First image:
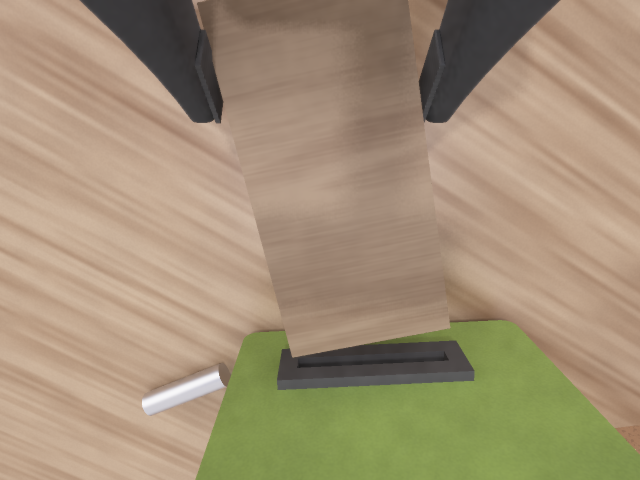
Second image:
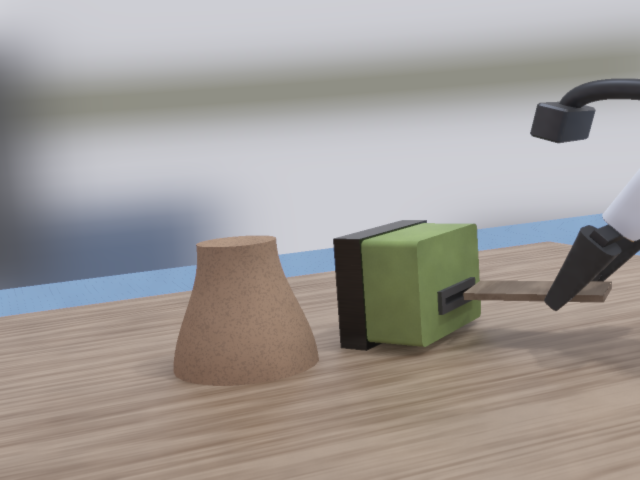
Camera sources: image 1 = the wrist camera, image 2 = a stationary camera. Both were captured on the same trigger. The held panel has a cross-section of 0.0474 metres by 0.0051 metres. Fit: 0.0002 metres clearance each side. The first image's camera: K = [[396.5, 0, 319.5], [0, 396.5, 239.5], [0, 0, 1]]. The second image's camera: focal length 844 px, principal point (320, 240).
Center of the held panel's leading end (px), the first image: (369, 339)
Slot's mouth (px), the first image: (371, 359)
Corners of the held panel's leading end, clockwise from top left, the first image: (293, 348), (445, 320), (450, 328), (292, 358)
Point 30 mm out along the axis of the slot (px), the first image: (370, 272)
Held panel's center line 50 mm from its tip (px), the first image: (337, 176)
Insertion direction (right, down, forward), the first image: [0.06, 0.95, 0.30]
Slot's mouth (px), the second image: (459, 295)
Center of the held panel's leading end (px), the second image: (472, 289)
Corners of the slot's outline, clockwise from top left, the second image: (445, 298), (472, 285), (472, 292), (445, 305)
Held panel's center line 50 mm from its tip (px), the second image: (540, 290)
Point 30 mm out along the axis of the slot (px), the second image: (497, 297)
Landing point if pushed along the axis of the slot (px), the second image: (459, 289)
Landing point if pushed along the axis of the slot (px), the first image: (370, 367)

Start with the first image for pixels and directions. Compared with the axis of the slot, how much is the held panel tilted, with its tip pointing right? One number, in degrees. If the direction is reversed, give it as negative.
9

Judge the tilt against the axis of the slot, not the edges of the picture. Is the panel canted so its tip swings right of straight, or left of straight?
Right

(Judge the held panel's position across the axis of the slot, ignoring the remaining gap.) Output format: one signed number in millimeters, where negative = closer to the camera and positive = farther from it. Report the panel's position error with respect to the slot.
-5

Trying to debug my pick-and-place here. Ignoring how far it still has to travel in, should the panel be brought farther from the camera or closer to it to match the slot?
Farther

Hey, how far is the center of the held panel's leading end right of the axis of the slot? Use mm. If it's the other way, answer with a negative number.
-1

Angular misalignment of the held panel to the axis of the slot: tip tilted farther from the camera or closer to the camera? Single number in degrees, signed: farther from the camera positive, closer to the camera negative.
1

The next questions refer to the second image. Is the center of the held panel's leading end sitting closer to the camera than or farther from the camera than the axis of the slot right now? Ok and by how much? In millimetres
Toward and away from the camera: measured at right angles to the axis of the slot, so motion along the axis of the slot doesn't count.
0 mm

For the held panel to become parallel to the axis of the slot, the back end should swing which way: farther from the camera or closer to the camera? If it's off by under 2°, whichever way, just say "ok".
Closer

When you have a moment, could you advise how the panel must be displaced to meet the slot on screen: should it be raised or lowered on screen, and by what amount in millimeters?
Lowered, 5 mm

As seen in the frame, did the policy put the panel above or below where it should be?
Above
